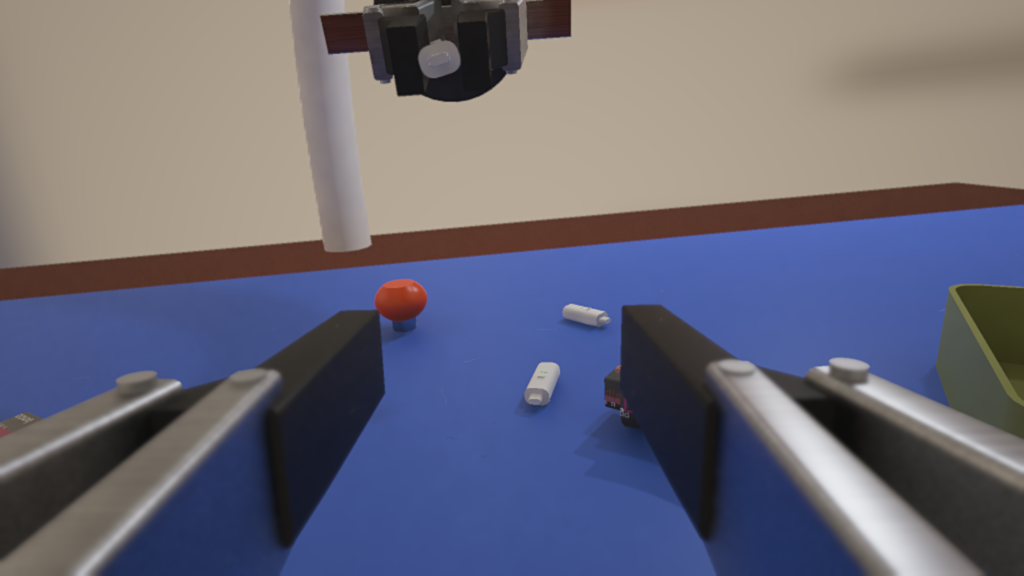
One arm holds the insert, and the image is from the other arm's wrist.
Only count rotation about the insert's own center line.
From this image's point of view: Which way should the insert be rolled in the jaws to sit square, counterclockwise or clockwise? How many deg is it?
Clockwise, 13°

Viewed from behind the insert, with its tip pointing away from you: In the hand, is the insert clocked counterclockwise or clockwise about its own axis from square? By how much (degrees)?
Clockwise, 13°

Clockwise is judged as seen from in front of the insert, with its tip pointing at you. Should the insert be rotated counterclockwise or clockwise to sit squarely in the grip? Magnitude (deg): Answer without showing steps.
Clockwise, 13°
